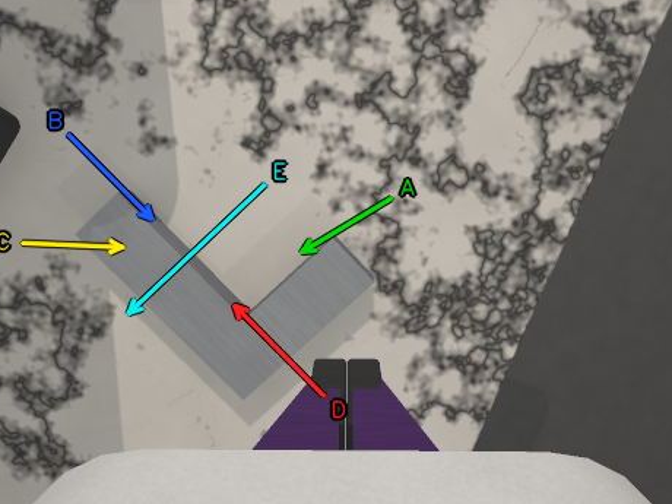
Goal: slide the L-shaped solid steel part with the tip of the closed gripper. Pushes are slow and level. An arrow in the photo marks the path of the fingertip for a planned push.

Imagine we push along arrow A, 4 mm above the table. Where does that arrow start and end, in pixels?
From (390, 198) to (302, 251)

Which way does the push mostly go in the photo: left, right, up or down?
left

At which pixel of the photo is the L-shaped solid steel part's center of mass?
(229, 295)

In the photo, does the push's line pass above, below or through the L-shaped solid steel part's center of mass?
Through it

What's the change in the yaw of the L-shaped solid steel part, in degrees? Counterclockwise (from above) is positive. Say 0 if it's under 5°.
0
